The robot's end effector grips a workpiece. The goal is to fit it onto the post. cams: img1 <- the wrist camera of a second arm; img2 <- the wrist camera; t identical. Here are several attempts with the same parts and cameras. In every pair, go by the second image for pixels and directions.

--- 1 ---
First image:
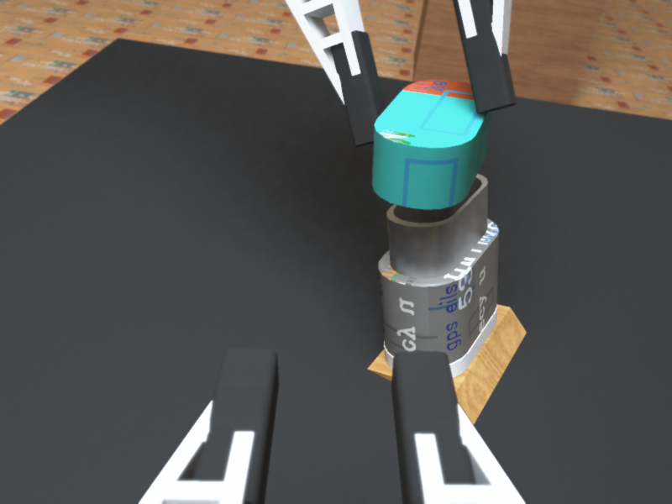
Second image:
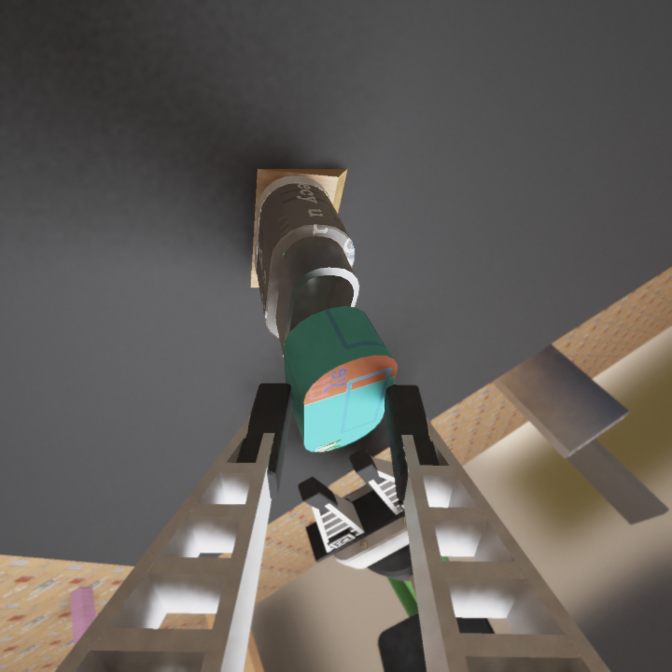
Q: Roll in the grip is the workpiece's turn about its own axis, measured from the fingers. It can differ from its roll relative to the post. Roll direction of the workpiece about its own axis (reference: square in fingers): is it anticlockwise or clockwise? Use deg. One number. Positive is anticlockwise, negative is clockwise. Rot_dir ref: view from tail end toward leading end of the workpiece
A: -4
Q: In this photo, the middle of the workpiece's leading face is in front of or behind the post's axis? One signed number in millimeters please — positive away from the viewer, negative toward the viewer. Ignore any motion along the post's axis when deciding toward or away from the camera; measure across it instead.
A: 6
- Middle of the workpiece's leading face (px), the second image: (325, 362)

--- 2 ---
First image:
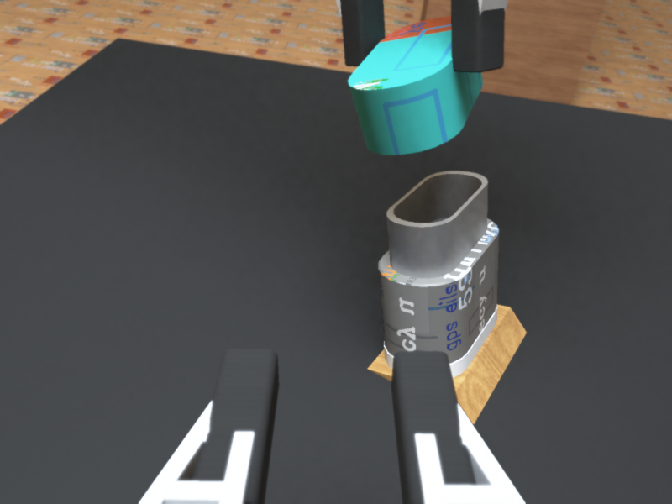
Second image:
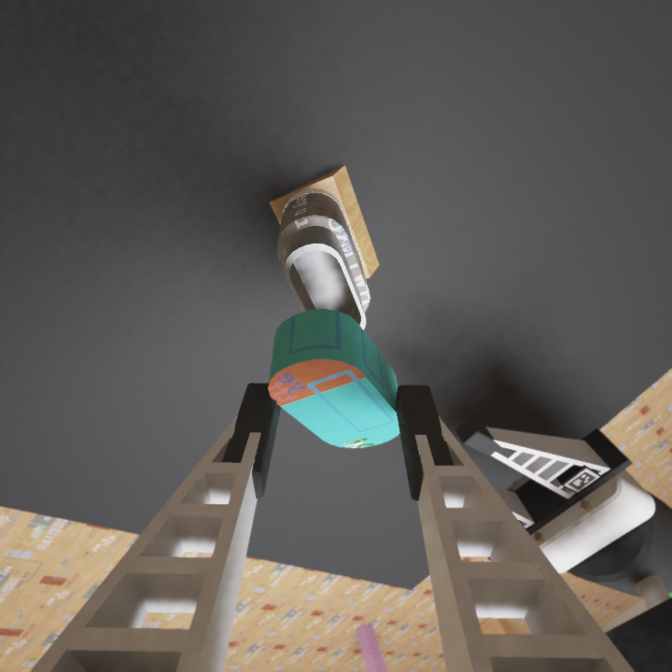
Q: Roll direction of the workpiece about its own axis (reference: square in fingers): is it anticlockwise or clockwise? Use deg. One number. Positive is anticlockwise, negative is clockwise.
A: 29
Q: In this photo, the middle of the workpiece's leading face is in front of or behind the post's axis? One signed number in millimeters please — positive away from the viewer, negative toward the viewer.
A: 7
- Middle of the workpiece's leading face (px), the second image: (339, 361)

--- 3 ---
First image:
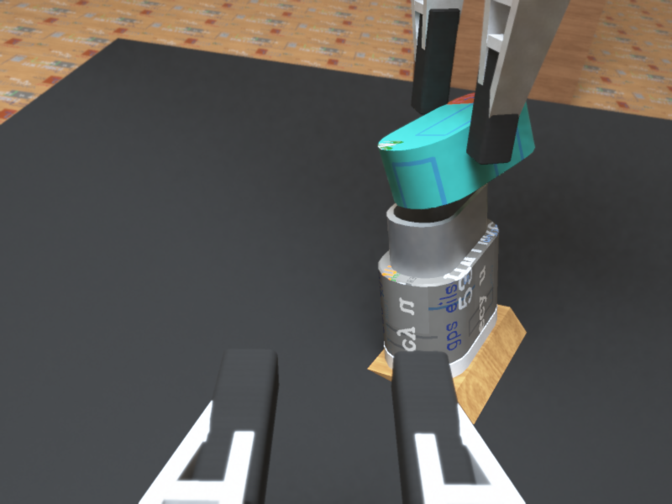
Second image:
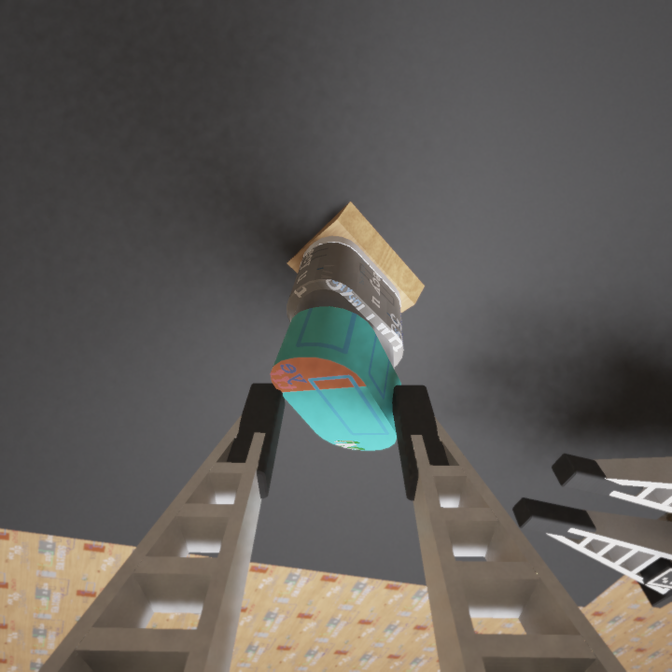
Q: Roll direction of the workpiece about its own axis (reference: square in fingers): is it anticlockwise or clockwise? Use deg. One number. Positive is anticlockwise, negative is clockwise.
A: 25
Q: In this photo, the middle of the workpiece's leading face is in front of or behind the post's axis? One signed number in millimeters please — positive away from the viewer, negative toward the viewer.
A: -8
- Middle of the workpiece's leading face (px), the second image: (348, 361)
